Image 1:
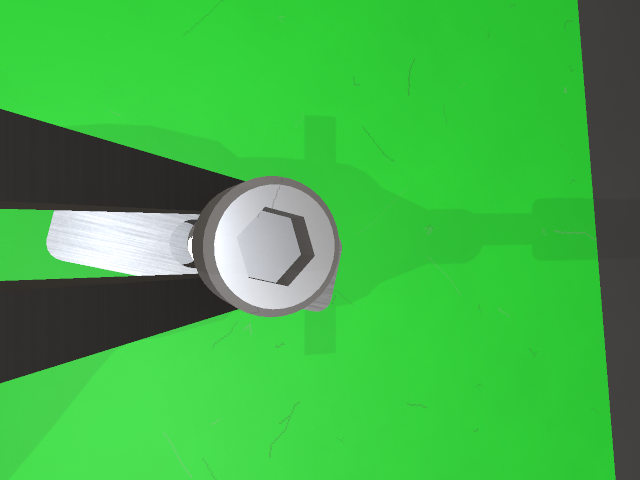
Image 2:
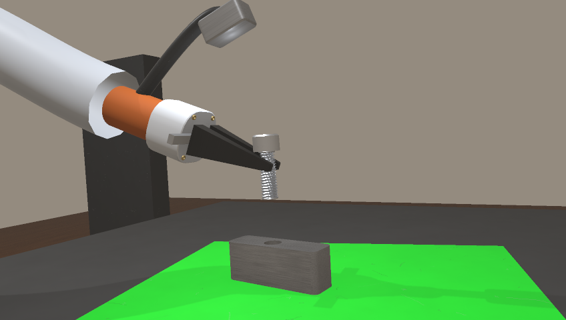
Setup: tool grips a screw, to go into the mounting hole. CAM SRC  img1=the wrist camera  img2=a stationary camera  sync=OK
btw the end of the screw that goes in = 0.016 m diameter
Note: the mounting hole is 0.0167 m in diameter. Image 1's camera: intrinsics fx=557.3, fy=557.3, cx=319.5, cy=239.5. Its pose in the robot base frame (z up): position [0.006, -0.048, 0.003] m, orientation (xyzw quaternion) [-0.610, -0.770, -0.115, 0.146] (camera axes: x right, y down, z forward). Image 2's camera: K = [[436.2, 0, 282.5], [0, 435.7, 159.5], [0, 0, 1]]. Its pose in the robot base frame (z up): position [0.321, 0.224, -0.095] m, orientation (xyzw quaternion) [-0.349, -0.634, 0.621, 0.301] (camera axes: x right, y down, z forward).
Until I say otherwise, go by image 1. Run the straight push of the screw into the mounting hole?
No. Shift the screw 0.6 mm right and 0.6 mm down in the image. Then slide it straight in.
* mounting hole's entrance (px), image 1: [194, 243]
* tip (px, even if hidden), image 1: [216, 242]
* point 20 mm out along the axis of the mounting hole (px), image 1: [204, 244]
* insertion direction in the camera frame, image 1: [-0.37, 0.00, 0.93]
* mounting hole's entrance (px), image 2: [272, 242]
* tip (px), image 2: [270, 198]
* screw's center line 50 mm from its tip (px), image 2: [266, 145]
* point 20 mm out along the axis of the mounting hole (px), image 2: [271, 221]
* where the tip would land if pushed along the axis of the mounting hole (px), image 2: [272, 242]
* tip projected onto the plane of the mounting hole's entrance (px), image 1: [192, 241]

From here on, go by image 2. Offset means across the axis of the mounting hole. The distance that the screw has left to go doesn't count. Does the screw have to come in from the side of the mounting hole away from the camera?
Yes

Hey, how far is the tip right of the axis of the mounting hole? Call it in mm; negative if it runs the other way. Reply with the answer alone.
-0.3
